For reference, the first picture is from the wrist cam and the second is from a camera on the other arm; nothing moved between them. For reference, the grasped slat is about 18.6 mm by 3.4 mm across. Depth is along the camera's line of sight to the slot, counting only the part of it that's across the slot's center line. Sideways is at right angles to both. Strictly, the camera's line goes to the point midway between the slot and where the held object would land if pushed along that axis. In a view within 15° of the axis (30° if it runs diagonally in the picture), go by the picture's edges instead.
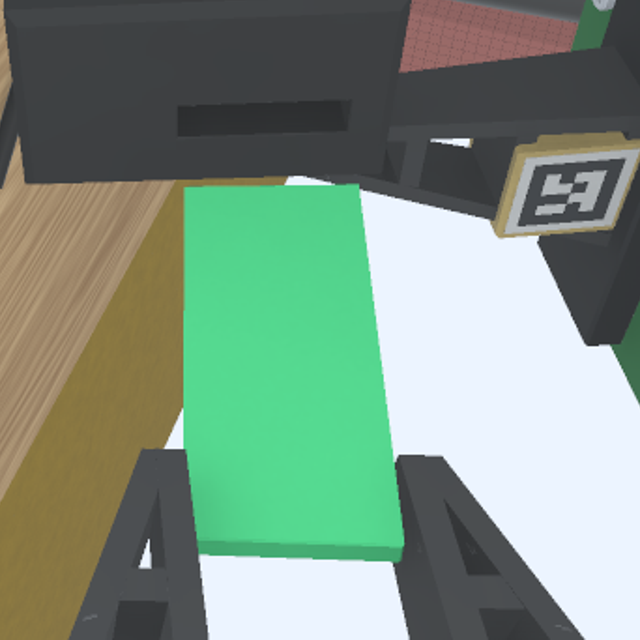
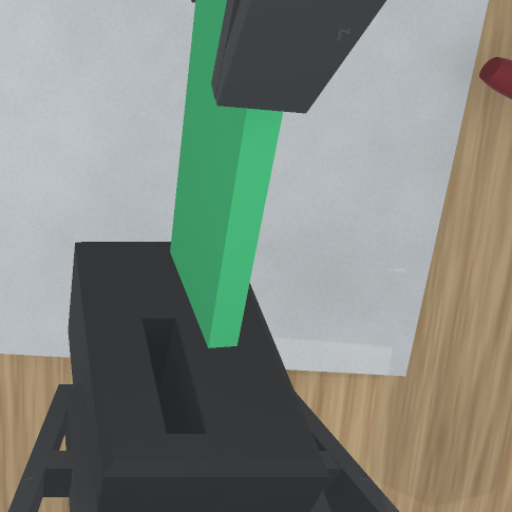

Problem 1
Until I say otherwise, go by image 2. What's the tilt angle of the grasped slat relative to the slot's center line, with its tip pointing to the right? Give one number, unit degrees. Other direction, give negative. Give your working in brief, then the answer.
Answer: Tip at [200, 295]
20 mm back along its center line: [219, 160]
If it were straight, that would be at [233, 166]
The difference has a component of 14.7 px to the left
At about 9.44 px/mm, that's 14.7 / 9.44 = 1.6 mm
Its rear end leans asin(1.6 / 20) = 5° that way, so its tip points to the right
Answer: 5
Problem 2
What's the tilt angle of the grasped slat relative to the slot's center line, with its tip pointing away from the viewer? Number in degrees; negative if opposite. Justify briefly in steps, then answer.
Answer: If it were straight, the grasped slat would be seen about 47° from end-on
It's seen about 50° from end-on
Its rear end leans 50 - 47 = 3° away from the viewer, so its tip points toward the viewer
Answer: -3
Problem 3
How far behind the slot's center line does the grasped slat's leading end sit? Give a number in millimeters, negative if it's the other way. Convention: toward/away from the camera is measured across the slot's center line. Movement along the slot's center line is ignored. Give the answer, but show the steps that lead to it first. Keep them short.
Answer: Image 2: tip at [200, 295], slot at [171, 370]
Image 1: tip at [270, 194], slot at [263, 119]
Let g be the gap along the axis, d the offset away from image 2's camera, and s the offset to the right in image 2
s ≈ 1.3 mm
In image 2 it looks 10.1 mm out along the axis: 0.65 g + 0.76 d - 0.01 s = 10.1
In image 1 it looks 8.3 mm out along the axis: 0.69 g - 0.37 d - 0.62 s = 8.3
Solving: g = 13.9 mm, d = 1.4 mm
Answer: 1.4
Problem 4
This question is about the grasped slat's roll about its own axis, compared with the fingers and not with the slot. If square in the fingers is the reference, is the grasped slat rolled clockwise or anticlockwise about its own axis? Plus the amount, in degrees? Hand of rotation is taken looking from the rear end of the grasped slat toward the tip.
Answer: anticlockwise, 9°
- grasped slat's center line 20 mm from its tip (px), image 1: [279, 349]
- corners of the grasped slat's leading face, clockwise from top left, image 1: [184, 185], [358, 183], [356, 203], [185, 205]
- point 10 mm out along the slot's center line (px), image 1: [272, 179]
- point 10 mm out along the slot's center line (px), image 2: [183, 321]
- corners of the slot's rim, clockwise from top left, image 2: [142, 317], [175, 317], [206, 432], [167, 432]
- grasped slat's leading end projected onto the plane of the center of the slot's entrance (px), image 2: [182, 365]
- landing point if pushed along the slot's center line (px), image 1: [257, 109]
